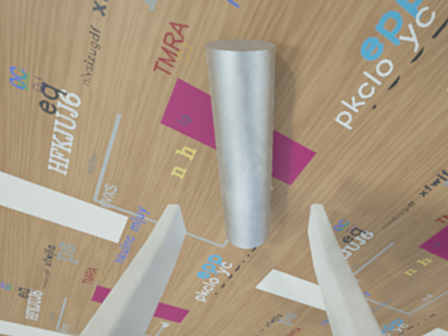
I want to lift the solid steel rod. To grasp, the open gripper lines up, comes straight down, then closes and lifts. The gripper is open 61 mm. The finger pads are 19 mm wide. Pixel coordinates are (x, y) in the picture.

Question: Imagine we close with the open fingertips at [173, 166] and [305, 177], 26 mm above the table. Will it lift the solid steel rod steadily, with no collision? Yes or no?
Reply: No
